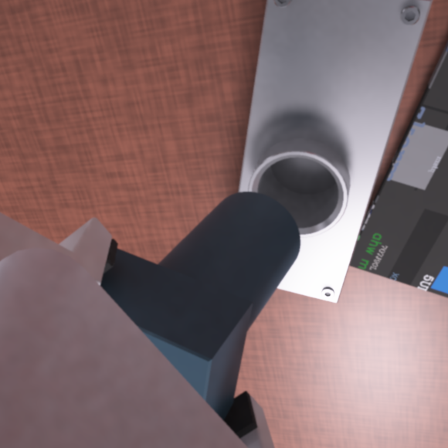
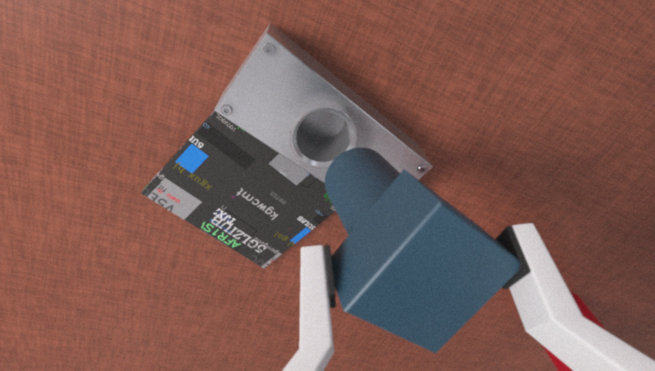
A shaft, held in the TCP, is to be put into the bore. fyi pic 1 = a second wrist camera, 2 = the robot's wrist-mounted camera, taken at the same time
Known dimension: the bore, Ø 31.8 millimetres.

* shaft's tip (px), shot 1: (254, 235)
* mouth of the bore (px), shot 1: (296, 196)
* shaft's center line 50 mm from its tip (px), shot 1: (181, 322)
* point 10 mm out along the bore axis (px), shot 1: (292, 209)
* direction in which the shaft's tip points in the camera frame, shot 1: [0.49, -0.50, 0.71]
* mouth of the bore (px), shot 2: (323, 139)
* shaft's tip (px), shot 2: (357, 179)
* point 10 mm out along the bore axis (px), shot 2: (325, 147)
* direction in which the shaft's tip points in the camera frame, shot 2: [-0.22, -0.41, 0.89]
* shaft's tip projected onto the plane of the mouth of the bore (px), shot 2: (345, 137)
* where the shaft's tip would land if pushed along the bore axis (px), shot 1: (278, 171)

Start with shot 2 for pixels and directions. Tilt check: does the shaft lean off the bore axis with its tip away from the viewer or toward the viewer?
away

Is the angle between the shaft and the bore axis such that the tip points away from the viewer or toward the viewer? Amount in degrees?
away, 6°

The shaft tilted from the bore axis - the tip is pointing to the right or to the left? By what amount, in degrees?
left, 10°

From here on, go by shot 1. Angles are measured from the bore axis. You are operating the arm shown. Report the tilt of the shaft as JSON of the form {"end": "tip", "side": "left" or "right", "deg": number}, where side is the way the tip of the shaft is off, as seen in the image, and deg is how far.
{"end": "tip", "side": "right", "deg": 12}

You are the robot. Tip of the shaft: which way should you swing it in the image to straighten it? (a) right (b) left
b

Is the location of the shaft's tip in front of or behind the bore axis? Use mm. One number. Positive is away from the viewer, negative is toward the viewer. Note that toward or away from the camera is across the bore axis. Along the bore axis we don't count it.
-8.1
